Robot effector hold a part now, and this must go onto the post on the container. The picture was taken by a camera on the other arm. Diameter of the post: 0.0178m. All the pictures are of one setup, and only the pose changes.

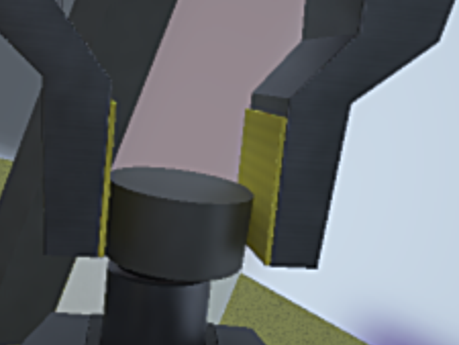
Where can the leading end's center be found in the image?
(171, 254)
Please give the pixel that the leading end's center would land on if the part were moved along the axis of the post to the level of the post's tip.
(169, 271)

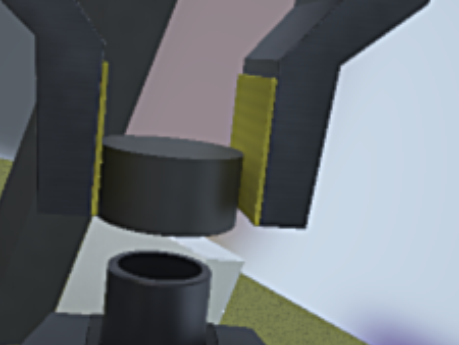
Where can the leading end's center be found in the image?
(164, 217)
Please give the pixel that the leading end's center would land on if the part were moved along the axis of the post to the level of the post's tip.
(160, 265)

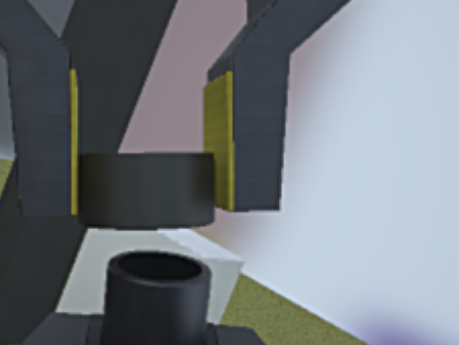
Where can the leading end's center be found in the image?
(146, 223)
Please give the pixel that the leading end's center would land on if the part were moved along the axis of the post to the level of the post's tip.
(143, 257)

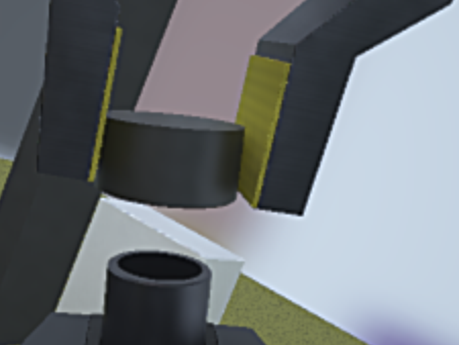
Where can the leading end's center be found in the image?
(165, 191)
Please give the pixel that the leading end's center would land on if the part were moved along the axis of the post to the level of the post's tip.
(158, 264)

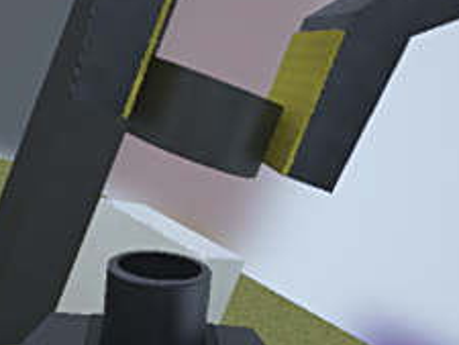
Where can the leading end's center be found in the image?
(186, 150)
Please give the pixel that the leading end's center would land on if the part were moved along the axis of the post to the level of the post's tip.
(173, 272)

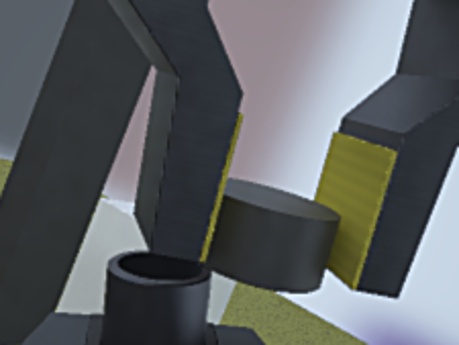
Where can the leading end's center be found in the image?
(250, 265)
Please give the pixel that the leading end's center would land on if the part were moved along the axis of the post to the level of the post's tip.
(249, 275)
